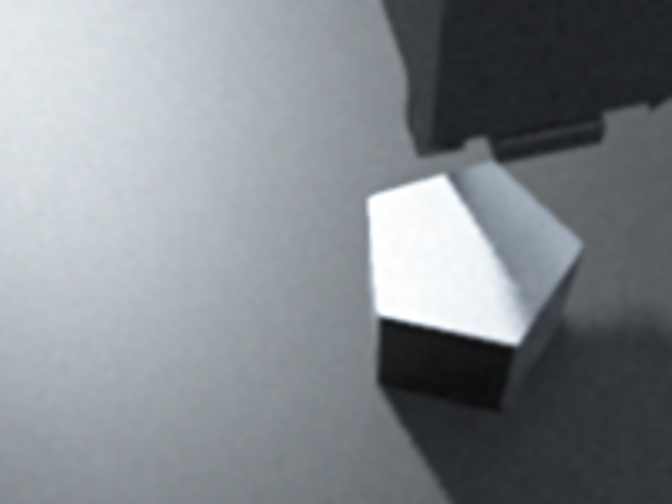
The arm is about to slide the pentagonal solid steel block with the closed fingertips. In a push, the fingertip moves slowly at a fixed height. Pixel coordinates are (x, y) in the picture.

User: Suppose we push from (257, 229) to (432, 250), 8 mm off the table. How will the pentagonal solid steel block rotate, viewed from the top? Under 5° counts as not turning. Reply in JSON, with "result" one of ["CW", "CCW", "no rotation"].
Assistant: {"result": "CW"}
